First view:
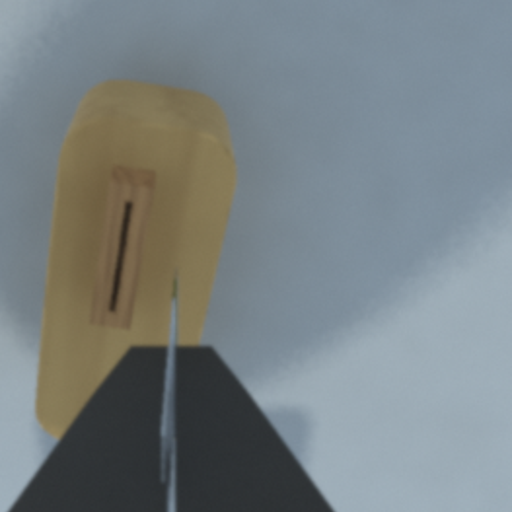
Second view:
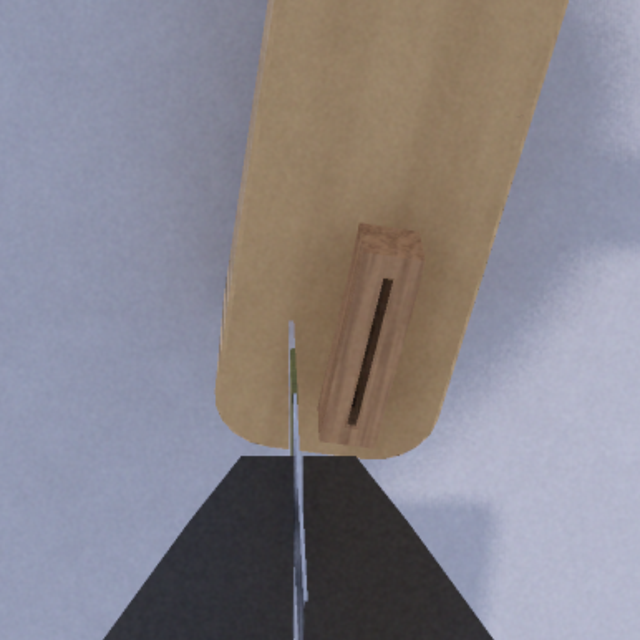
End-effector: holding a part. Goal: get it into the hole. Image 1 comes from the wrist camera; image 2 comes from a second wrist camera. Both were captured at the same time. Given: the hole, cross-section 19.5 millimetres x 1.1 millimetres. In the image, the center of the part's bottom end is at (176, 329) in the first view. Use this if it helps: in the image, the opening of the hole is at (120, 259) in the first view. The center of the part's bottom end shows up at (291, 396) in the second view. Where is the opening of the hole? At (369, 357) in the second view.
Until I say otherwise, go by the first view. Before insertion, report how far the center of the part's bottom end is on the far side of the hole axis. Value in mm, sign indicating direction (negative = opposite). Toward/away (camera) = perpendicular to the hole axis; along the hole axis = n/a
3.4
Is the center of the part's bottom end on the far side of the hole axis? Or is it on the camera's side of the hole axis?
Far side
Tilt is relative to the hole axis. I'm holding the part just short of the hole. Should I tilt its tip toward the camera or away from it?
Toward the camera.
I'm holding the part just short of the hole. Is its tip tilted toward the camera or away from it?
Away from the camera.
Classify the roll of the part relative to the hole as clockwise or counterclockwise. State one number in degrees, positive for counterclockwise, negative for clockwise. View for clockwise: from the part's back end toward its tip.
10
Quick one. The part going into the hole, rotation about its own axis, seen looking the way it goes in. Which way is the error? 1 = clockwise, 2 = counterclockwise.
2
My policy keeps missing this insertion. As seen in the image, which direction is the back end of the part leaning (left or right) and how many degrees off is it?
Left, 2 degrees
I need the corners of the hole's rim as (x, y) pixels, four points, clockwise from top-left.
(125, 201), (133, 202), (115, 313), (108, 312)
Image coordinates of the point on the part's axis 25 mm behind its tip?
(169, 430)
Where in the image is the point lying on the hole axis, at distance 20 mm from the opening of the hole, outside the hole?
(110, 333)
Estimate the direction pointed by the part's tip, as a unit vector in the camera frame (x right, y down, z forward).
[0.04, -0.44, 0.90]
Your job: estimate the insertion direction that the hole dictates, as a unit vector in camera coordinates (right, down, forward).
[0.01, -0.54, 0.84]
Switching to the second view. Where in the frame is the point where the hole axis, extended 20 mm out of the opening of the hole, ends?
(382, 473)
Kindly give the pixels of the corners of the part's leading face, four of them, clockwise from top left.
(288, 323), (293, 323), (293, 460), (289, 461)
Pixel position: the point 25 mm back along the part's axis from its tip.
(301, 605)
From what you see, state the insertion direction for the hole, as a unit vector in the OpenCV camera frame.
[-0.01, -0.60, 0.80]
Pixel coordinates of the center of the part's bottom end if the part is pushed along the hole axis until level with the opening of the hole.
(291, 326)
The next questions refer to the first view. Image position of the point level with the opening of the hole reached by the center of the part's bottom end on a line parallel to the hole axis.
(176, 282)
